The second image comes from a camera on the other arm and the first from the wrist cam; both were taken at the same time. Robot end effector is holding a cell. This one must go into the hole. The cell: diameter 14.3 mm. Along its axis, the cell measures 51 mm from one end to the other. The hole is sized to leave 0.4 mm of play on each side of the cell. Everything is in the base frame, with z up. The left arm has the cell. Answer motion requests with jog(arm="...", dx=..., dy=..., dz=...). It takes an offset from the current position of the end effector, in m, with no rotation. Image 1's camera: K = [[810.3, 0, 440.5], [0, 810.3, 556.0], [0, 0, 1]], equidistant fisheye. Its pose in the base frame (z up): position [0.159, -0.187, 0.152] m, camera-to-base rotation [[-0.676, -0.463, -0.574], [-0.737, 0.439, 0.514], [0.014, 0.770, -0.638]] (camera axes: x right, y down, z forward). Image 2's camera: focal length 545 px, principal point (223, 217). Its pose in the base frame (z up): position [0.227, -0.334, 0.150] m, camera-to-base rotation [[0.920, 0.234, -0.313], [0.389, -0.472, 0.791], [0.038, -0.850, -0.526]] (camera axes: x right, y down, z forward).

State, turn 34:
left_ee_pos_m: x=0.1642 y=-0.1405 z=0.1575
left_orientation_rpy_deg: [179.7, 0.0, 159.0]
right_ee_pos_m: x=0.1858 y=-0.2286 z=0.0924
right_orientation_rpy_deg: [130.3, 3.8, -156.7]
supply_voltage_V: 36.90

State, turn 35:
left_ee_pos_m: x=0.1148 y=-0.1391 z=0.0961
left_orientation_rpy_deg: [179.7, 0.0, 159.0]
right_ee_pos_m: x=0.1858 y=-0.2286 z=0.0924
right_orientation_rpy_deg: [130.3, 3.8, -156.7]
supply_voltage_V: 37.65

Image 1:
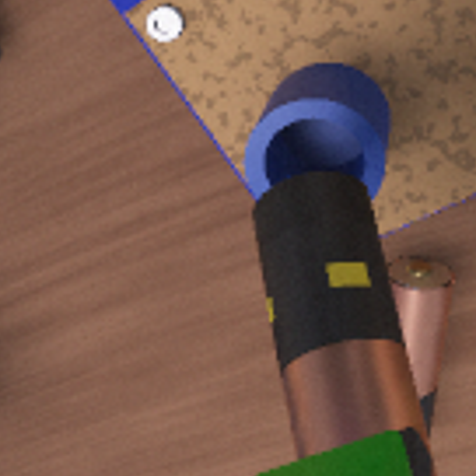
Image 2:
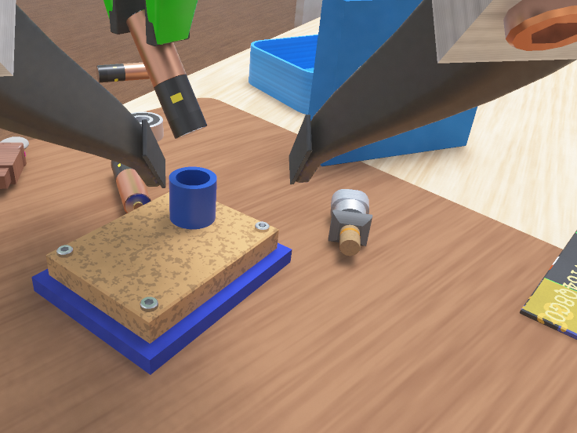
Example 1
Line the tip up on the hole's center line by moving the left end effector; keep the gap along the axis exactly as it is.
jog(arm="left", dx=-0.0014, dy=0.0048, dz=0.0000)

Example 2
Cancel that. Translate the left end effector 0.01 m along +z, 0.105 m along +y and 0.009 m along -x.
jog(arm="left", dx=-0.0090, dy=0.1050, dz=0.0100)

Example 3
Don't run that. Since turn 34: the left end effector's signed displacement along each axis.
x=-0.0494 y=0.0014 z=-0.0614
